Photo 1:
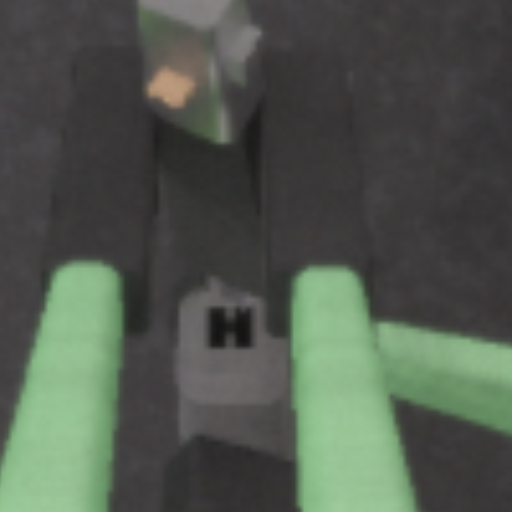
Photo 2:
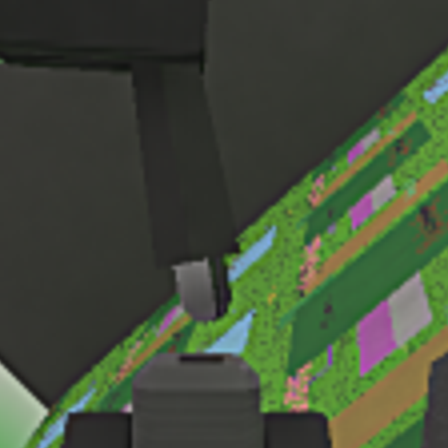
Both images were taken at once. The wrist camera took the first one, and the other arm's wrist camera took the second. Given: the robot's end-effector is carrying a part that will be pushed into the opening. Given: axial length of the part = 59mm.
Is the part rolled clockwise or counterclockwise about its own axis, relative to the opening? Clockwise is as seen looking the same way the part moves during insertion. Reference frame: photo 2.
Clockwise
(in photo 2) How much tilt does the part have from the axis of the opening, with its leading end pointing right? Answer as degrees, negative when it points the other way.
+10
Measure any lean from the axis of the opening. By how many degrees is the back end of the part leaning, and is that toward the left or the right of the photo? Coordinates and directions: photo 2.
10°, toward the left.
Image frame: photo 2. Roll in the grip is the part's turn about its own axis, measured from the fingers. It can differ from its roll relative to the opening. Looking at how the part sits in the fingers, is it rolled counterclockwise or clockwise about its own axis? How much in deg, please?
Can't tell exactly from this view: probably between 52° clockwise and 21° clockwise. I'd look again from closer, or from another side.
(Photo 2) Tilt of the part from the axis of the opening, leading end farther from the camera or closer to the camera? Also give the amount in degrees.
4° closer
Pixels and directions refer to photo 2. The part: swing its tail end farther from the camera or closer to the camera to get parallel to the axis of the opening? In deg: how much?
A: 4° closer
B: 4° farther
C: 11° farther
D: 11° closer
A
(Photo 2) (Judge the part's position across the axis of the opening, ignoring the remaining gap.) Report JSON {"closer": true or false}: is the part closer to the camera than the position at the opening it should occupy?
{"closer": true}
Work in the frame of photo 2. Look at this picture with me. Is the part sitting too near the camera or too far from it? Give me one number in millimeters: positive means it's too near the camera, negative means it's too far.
+1 mm
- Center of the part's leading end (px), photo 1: (238, 292)
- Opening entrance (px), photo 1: (230, 326)
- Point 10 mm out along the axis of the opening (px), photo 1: (229, 275)
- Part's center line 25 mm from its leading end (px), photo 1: (221, 185)
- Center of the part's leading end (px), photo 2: (210, 320)
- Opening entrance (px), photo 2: (201, 359)
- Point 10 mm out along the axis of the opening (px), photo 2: (201, 281)
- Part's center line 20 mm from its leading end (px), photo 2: (183, 165)
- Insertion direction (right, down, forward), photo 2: [0.00, 1.00, 0.01]
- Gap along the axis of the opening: 5 mm
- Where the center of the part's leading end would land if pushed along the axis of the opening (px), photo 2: (210, 360)
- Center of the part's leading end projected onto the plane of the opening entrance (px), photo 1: (238, 318)
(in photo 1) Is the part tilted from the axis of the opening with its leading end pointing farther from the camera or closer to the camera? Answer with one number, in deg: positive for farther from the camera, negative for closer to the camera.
+10
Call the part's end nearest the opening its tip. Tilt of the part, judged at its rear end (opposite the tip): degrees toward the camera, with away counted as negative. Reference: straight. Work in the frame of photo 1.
10°
